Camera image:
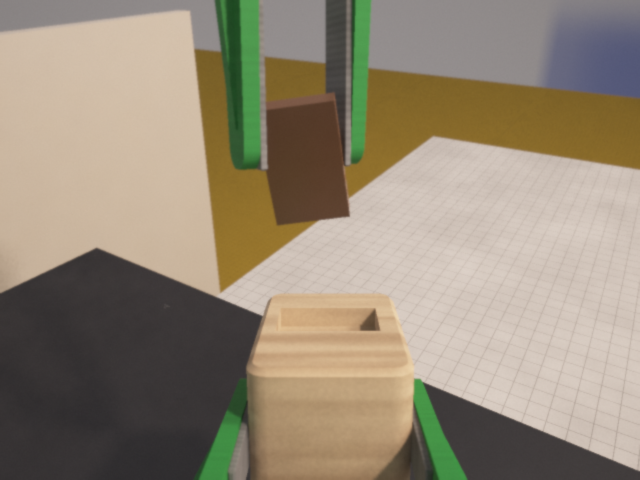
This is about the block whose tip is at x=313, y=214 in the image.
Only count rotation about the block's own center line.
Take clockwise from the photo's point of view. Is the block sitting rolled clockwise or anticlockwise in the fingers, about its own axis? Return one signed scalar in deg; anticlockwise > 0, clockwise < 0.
-28.1

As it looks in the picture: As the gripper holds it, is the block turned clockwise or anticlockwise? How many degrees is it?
Clockwise, 28.1 degrees

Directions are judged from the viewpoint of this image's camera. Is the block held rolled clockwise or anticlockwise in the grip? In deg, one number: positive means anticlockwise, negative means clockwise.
-28.1

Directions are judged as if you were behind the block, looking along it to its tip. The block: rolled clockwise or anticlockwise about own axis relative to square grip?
Clockwise
